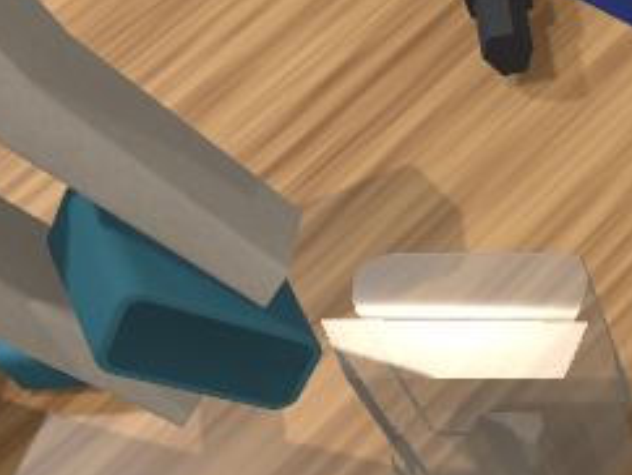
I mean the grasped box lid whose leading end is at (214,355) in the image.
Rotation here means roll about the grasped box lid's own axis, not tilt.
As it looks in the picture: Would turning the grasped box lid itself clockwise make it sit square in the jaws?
Yes

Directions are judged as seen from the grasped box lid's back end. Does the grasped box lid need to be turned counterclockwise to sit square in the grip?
Yes

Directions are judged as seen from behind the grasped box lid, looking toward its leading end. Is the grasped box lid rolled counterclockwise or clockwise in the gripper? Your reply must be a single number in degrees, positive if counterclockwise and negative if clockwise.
-7
